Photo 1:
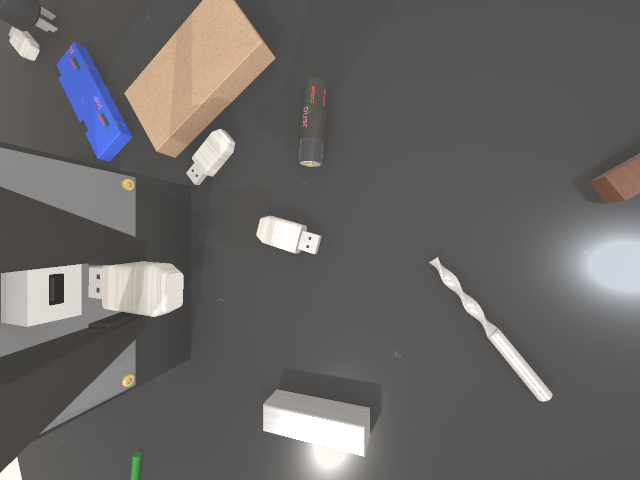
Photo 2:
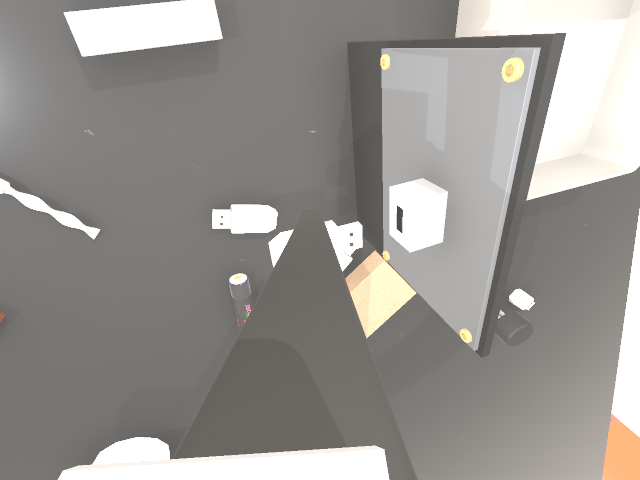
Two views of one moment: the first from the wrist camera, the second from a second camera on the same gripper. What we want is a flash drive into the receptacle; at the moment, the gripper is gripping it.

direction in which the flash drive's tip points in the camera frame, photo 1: [-0.94, -0.03, 0.33]
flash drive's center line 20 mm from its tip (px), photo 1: (130, 285)
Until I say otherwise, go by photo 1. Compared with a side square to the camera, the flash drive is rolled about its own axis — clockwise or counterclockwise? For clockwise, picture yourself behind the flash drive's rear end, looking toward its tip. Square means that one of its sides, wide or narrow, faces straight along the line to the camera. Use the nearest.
counterclockwise
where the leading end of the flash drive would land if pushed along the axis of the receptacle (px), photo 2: (396, 223)
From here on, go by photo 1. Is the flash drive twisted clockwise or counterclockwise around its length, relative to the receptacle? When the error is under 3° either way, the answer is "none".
none
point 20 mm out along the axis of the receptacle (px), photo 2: (360, 230)
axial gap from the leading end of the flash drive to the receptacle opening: 19.0 mm
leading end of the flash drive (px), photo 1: (94, 281)
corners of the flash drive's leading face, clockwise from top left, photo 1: (88, 267), (100, 266), (100, 295), (88, 297)
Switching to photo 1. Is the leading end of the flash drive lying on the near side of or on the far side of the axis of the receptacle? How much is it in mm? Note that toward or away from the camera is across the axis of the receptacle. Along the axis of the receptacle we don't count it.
1.8 mm to the far side
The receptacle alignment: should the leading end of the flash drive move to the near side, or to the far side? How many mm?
1.8 mm to the near side
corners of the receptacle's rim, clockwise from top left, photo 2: (396, 204), (403, 209), (402, 233), (396, 228)
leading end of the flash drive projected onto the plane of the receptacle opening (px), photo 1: (64, 279)
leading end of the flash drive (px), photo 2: (360, 234)
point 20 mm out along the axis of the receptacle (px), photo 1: (88, 292)
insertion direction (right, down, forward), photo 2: [0.94, -0.27, 0.23]
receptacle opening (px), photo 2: (399, 219)
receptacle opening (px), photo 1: (56, 289)
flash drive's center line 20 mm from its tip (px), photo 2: (320, 244)
